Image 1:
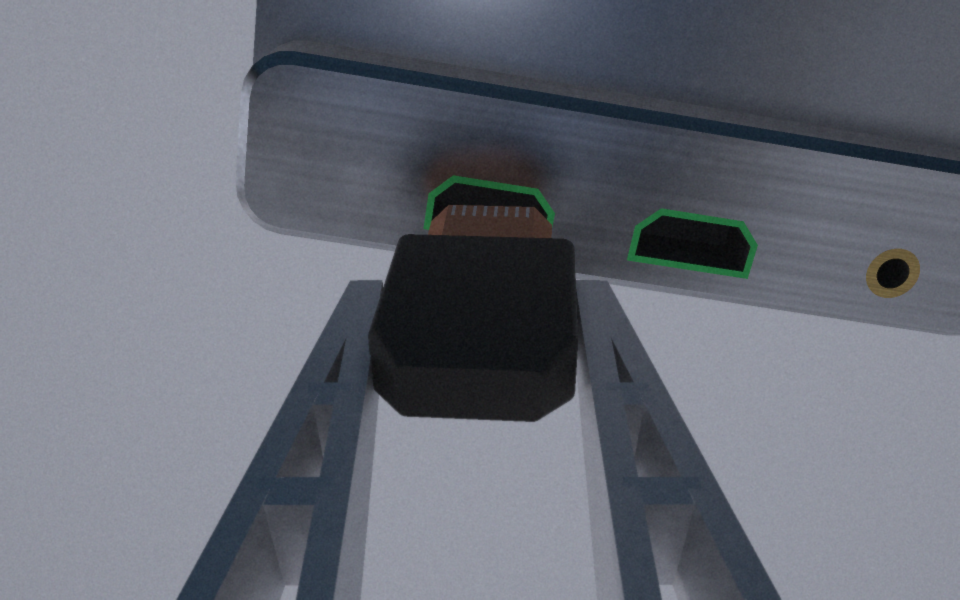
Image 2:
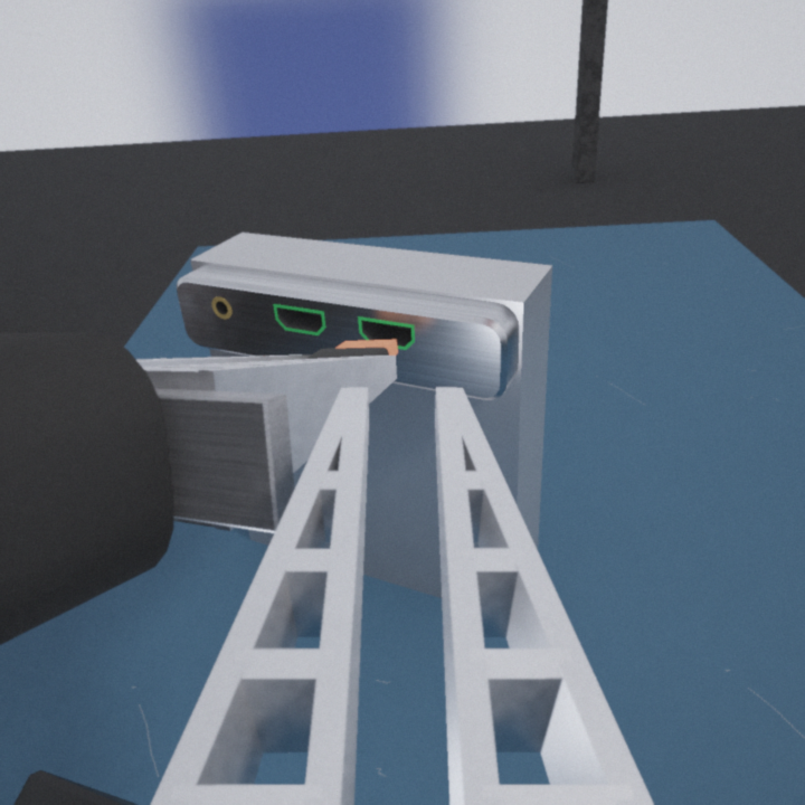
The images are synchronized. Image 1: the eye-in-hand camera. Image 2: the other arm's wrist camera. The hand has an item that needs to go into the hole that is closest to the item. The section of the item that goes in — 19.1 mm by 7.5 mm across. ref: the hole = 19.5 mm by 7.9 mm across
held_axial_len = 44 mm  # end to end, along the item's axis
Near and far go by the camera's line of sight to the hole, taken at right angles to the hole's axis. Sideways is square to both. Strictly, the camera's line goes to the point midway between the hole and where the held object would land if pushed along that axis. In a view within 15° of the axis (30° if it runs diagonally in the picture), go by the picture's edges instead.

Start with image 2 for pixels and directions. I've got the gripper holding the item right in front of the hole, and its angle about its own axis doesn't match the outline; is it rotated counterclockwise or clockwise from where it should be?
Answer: It's rotated 9° counterclockwise from where it should be.
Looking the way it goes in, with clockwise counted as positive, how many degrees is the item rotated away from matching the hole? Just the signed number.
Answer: -9
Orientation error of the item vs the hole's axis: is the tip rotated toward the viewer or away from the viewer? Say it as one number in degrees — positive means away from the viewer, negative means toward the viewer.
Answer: 8
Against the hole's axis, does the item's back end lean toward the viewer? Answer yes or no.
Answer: Yes
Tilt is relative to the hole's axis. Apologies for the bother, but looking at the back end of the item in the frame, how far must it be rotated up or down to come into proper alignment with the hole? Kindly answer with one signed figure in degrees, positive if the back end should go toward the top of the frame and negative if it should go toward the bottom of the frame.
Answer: -4°
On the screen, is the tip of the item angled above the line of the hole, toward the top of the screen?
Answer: No
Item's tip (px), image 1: (491, 226)
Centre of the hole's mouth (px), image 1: (490, 210)
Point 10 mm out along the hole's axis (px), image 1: (491, 229)
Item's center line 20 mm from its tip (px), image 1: (482, 291)
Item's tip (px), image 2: (372, 350)
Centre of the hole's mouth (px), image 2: (386, 333)
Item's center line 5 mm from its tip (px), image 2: (366, 355)
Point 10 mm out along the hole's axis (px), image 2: (373, 346)
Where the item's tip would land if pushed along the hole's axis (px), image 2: (387, 336)
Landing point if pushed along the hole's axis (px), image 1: (490, 204)
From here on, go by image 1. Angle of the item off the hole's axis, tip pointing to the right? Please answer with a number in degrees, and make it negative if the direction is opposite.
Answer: 5
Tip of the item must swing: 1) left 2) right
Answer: 1
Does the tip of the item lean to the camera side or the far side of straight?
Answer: It leans to the camera side, by 8°.
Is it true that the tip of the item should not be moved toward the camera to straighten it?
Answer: Yes
